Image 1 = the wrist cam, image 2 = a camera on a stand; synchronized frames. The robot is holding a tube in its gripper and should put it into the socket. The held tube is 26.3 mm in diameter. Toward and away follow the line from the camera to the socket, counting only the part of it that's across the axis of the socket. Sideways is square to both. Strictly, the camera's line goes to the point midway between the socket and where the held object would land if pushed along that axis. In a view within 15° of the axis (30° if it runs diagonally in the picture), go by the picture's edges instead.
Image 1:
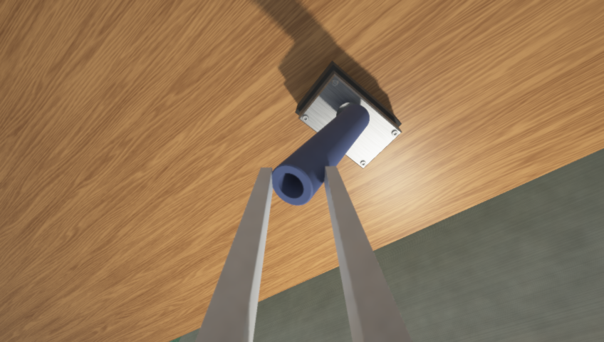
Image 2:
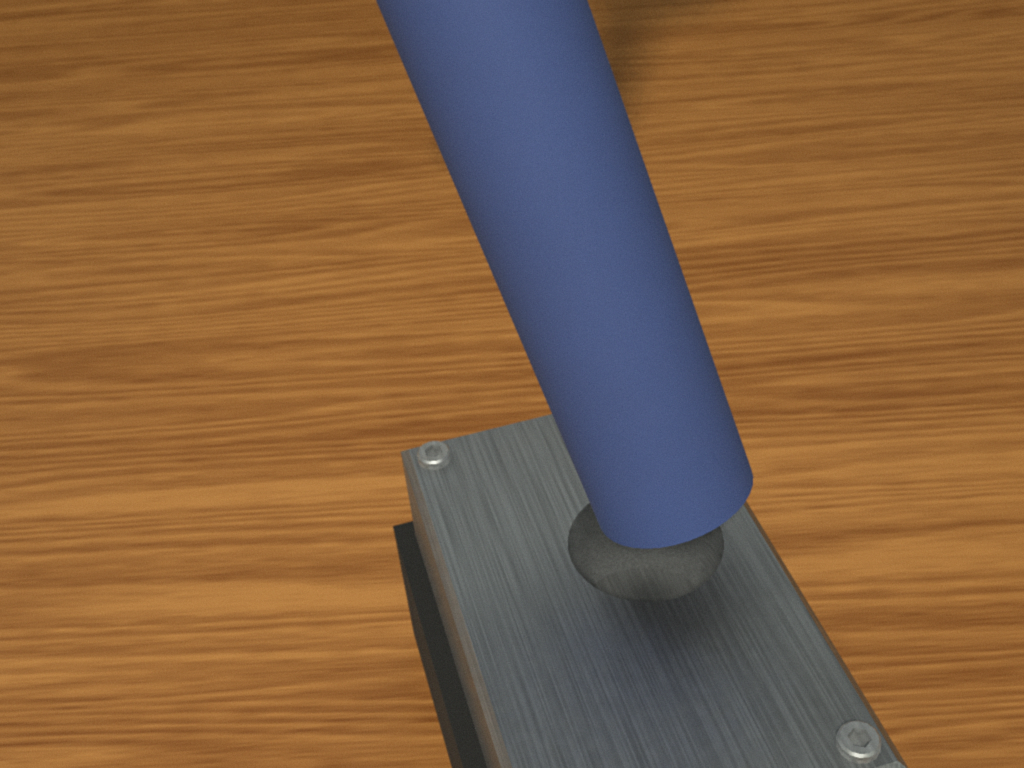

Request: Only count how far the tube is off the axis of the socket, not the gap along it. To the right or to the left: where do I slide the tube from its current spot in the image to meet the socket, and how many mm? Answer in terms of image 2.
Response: To the left, 4.8 mm
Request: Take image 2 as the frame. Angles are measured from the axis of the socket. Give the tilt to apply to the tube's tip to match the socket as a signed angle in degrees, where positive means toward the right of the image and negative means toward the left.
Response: -18°
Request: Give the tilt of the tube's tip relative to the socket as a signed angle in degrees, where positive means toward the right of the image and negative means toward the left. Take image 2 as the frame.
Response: +18°
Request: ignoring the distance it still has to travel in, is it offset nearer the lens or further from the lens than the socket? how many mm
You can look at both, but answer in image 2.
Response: nearer the lens, 1.1 mm
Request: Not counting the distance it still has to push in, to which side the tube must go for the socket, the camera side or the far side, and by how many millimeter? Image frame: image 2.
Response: To the far side, 1.1 mm.
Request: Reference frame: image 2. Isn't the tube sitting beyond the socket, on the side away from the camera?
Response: No
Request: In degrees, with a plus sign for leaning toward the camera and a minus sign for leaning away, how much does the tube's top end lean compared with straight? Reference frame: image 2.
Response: -11°
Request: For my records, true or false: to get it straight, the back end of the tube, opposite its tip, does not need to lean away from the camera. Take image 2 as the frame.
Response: True
